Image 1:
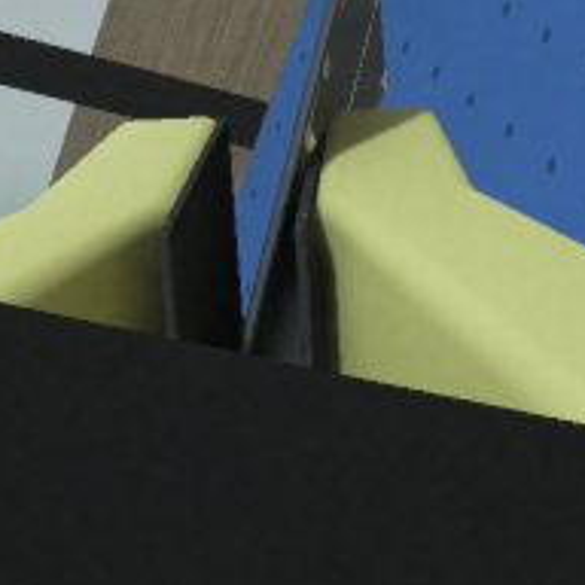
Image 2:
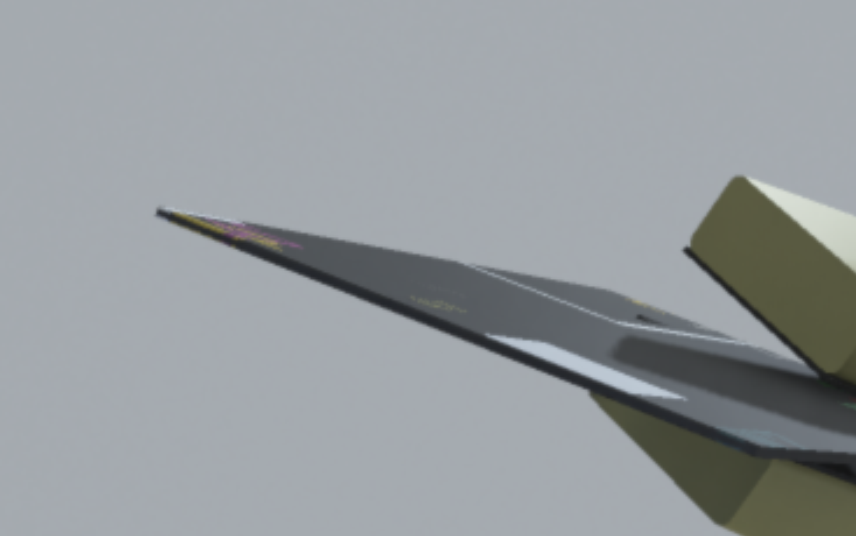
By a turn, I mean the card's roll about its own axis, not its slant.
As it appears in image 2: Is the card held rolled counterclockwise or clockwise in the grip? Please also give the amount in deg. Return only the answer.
Counterclockwise, 17 degrees
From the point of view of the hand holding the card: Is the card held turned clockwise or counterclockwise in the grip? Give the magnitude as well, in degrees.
Clockwise, 17 degrees
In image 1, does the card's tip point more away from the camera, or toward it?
Away
